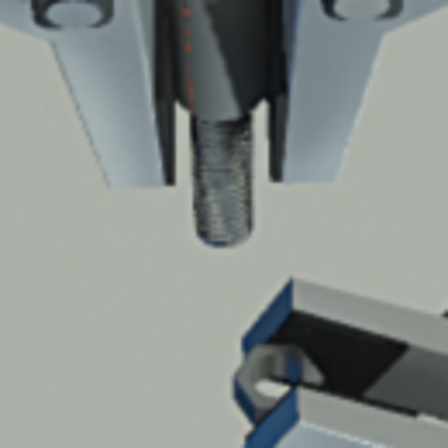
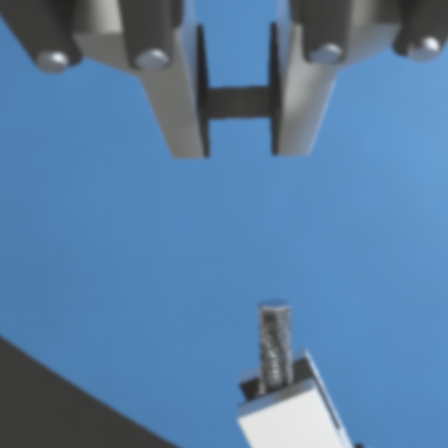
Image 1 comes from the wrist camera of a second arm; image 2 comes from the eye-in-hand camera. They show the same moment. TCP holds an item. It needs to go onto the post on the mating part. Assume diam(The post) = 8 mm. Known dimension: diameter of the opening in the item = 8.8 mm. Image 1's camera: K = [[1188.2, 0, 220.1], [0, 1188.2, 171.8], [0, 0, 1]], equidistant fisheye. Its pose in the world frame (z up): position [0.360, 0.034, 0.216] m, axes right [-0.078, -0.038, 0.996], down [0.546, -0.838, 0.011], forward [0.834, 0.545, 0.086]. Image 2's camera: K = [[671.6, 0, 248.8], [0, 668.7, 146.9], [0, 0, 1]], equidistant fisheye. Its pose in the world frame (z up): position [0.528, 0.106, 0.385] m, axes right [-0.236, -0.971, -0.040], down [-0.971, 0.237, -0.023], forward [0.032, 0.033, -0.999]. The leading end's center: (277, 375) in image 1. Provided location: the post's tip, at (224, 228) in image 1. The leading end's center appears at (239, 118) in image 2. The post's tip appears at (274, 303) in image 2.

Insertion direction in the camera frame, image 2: [0.03, 1.00, 0.07]

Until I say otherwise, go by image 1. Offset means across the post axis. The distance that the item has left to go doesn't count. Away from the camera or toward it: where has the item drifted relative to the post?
Away from it
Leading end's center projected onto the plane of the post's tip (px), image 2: (245, 314)
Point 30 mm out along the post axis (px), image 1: (228, 360)
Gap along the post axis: 43.5 mm

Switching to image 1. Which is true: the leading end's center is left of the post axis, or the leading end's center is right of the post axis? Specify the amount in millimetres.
Right, 7.8 mm

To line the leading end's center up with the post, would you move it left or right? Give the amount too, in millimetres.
Left, 7.8 mm
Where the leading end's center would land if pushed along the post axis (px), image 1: (281, 191)
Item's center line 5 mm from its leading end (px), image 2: (238, 95)
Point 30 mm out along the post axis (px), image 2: (270, 176)
